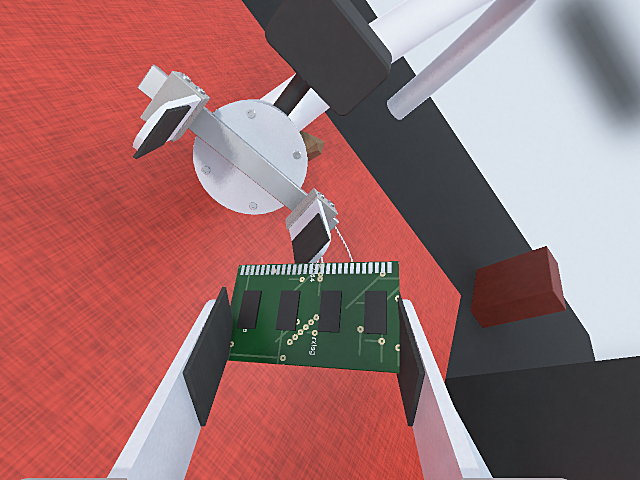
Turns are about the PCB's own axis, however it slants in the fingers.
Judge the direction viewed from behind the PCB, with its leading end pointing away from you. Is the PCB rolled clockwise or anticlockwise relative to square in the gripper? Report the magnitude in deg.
anticlockwise, 16.0°
